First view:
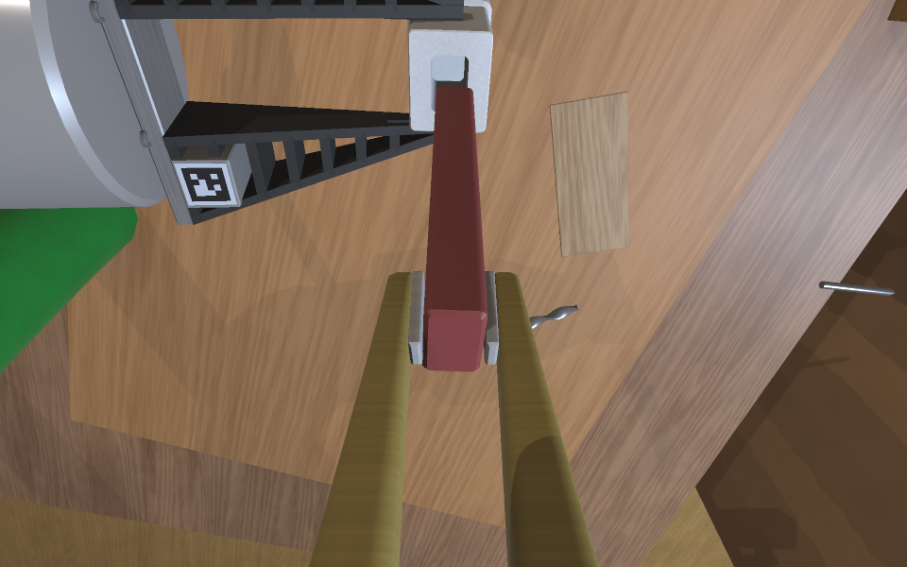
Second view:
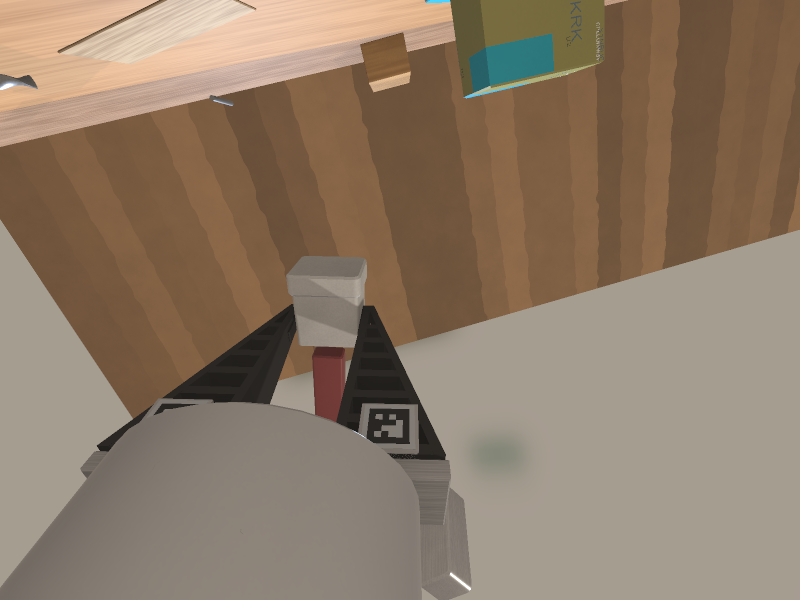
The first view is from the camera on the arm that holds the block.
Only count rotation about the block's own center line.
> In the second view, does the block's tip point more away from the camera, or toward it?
Toward

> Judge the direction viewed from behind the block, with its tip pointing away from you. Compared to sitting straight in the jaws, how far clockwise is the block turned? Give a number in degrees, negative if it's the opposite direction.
3

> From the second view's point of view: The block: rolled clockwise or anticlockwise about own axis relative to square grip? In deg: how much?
Anticlockwise, 3°

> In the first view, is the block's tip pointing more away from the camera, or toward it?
Away

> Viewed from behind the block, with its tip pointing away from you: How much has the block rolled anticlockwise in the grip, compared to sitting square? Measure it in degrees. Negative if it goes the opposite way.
-3
